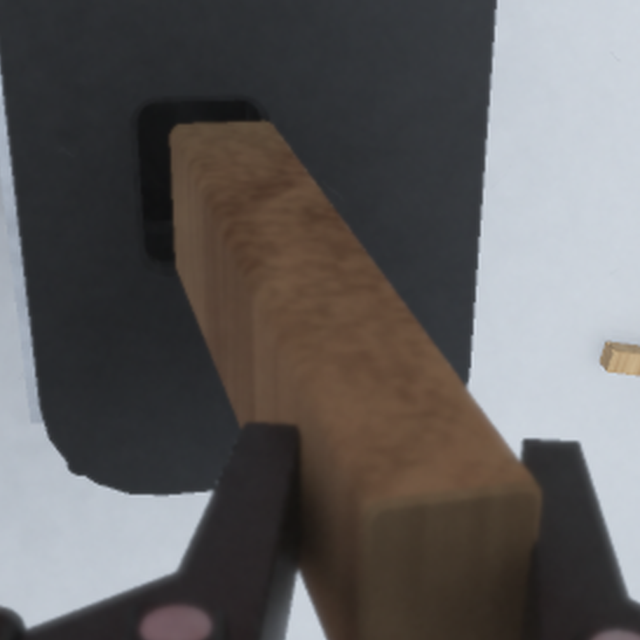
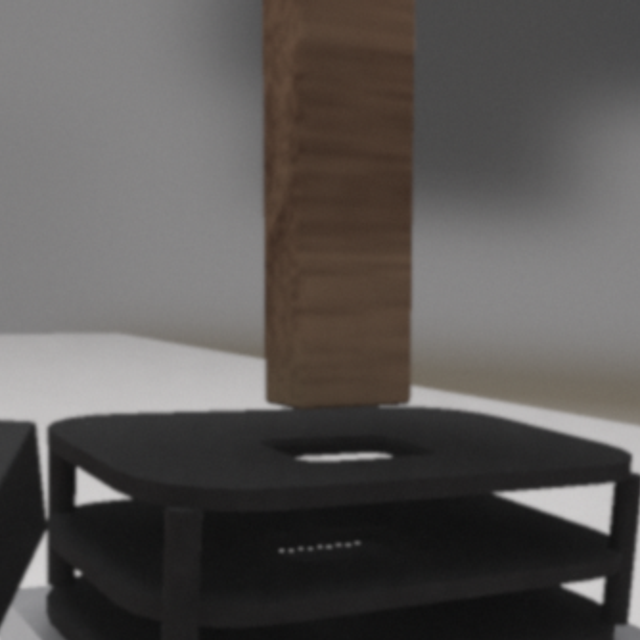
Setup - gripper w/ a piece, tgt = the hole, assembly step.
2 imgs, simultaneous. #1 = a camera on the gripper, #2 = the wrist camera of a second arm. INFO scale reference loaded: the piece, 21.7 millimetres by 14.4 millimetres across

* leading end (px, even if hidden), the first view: (224, 198)
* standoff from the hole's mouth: 7.1 mm
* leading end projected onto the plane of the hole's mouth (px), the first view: (218, 181)

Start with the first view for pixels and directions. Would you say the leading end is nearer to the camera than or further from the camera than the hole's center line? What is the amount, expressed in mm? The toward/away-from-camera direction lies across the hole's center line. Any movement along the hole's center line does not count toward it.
0.4 mm nearer
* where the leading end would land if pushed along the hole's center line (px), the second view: (335, 445)

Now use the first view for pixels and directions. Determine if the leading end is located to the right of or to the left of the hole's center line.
right
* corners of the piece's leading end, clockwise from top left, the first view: (173, 127), (270, 124), (271, 264), (179, 270)

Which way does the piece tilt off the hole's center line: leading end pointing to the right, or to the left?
left

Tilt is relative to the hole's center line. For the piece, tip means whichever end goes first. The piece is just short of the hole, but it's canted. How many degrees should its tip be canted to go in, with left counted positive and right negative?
-4°
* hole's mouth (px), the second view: (347, 447)
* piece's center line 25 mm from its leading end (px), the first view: (260, 264)
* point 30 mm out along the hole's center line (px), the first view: (227, 271)
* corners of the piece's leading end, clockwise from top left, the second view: (266, 403), (369, 398), (409, 404), (302, 409)
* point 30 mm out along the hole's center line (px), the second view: (357, 268)
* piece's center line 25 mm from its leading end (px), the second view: (338, 254)
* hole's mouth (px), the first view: (203, 188)

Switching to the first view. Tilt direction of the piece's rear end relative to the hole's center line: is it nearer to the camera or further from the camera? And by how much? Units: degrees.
0 degrees
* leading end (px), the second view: (337, 403)
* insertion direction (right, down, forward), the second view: [-0.06, 0.98, 0.18]
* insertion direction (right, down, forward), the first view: [-0.25, -0.51, 0.82]

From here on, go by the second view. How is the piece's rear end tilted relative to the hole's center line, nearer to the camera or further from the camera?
further

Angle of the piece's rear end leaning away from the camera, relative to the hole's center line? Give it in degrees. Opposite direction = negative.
3

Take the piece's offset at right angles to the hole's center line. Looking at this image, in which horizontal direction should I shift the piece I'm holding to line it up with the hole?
To the right.

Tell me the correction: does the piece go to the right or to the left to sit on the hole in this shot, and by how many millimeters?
To the right, 2.0 millimeters
